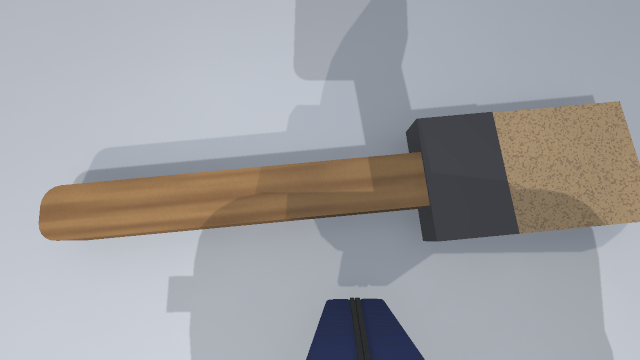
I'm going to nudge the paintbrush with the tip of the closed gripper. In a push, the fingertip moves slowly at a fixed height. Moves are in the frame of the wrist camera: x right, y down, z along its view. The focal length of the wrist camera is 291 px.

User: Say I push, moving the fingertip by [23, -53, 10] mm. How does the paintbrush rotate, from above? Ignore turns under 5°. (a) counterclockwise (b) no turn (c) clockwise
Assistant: b
